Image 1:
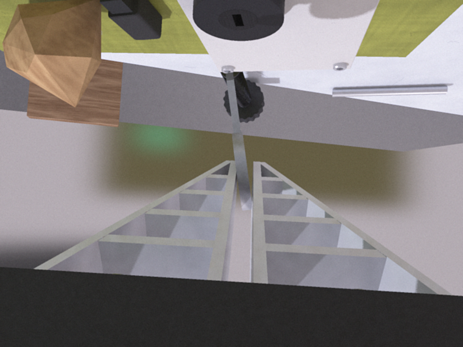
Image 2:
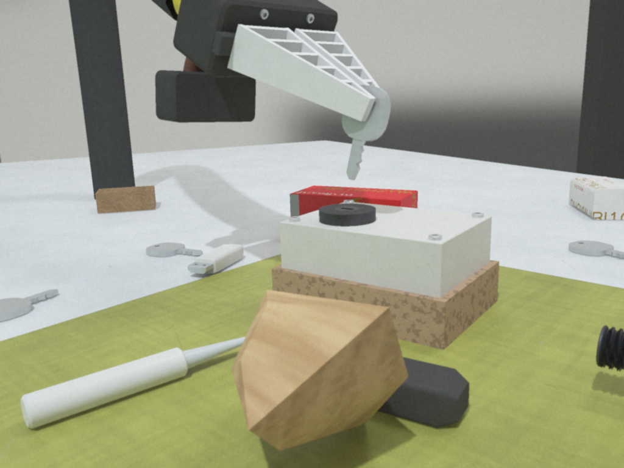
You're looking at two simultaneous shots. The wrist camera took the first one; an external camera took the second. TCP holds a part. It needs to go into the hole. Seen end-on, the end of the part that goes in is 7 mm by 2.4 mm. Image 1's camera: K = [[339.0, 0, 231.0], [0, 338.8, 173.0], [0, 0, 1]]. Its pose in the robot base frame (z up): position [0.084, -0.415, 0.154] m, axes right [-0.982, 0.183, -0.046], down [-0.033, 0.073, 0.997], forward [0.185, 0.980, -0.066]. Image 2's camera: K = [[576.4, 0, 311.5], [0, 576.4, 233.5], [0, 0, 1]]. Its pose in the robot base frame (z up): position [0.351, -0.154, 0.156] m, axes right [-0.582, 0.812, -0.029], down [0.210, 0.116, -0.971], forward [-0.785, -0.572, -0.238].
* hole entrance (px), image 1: (238, 20)
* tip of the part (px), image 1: (229, 73)
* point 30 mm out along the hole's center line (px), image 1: (234, 111)
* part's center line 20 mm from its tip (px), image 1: (237, 132)
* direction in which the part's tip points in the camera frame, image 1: [-0.14, -0.99, -0.06]
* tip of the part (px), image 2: (351, 179)
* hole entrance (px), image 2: (347, 208)
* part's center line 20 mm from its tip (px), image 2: (359, 140)
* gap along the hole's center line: 1.58 cm
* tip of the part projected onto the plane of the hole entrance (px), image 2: (352, 210)
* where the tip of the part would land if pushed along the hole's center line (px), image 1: (231, 28)

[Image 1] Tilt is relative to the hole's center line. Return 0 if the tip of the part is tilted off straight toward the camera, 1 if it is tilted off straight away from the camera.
0

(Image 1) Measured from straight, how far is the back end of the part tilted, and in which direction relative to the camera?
7°, away from the camera

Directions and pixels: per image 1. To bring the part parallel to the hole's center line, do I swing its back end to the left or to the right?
left

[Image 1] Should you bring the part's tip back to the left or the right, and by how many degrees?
The right, 10°

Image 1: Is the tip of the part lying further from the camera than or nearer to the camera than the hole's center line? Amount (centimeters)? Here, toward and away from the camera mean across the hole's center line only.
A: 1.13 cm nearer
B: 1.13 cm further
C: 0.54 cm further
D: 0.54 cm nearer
C

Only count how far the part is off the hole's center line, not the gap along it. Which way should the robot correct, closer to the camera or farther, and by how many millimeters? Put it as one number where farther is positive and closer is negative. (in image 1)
-5.4 mm
